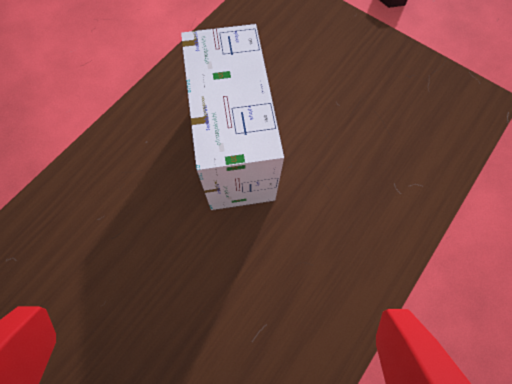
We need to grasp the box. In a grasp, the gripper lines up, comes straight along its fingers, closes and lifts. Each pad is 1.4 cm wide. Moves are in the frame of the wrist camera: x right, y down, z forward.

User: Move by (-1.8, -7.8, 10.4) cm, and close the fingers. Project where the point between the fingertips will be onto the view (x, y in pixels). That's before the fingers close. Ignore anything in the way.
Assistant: (205, 125)

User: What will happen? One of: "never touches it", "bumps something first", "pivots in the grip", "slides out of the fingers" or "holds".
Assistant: holds

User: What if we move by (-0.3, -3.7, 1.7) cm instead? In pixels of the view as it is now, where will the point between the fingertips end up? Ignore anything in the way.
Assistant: (214, 197)

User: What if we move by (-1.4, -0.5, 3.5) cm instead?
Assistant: (190, 276)

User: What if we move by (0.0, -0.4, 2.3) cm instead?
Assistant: (223, 286)
